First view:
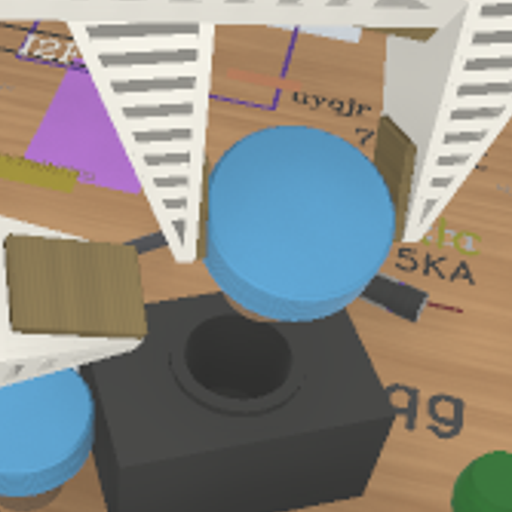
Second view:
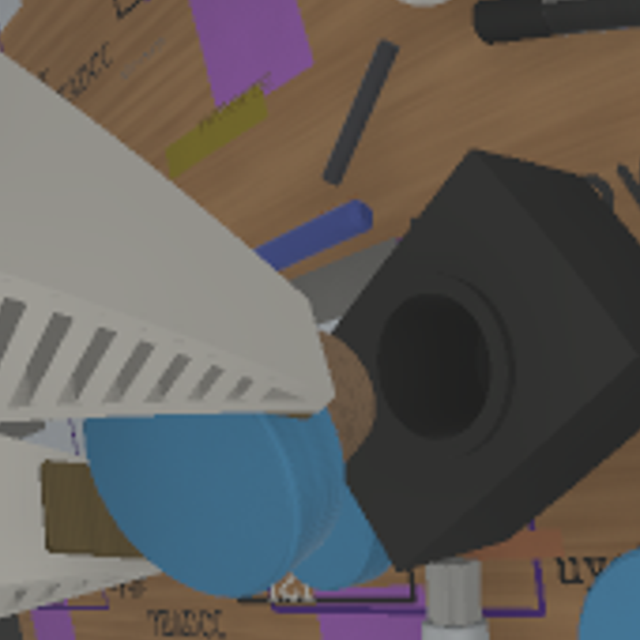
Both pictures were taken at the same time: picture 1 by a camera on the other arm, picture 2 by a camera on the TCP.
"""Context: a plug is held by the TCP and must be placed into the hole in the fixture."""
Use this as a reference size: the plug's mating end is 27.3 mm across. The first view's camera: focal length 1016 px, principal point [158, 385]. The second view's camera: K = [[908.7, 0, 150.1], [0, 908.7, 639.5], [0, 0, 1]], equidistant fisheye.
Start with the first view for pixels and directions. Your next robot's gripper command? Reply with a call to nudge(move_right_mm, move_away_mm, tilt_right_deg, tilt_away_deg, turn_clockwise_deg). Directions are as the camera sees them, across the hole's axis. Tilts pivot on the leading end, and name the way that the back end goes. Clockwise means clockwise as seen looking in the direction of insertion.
nudge(-3.0, 3.3, -7, 18, 0)
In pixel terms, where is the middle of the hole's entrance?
[238, 355]
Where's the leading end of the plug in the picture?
[266, 277]
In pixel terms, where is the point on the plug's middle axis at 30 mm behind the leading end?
[297, 217]
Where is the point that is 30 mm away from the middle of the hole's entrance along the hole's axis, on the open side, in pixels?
[253, 275]
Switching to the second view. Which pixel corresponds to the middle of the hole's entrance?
[431, 366]
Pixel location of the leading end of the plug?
[315, 391]
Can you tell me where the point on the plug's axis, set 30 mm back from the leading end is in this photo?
[196, 468]
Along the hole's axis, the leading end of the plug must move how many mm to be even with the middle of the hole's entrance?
33.6 mm
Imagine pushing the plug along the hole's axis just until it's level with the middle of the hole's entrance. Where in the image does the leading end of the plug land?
[447, 380]
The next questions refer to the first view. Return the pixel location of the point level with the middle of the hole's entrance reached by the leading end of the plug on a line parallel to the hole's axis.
[247, 367]
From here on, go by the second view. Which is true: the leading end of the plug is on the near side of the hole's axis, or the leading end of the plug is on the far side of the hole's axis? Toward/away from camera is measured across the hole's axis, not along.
near side
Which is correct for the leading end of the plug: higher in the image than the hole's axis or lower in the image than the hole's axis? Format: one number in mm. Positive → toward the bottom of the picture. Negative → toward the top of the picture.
2.8
